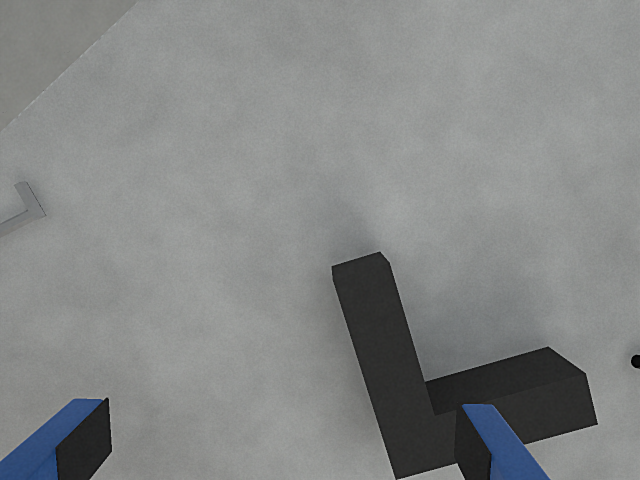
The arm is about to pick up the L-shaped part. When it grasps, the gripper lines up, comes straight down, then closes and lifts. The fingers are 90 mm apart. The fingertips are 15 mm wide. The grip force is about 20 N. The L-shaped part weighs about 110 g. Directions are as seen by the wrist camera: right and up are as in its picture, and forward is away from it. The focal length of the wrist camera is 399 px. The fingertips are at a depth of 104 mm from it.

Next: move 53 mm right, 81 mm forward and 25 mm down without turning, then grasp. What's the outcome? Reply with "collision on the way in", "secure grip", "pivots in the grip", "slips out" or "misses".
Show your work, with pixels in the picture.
Open fingertips: (316, 398) and (510, 401)
Their height above the table: 18 mm
Way in: a finger hits the L-shaped part at (523, 397).
Answer: collision on the way in
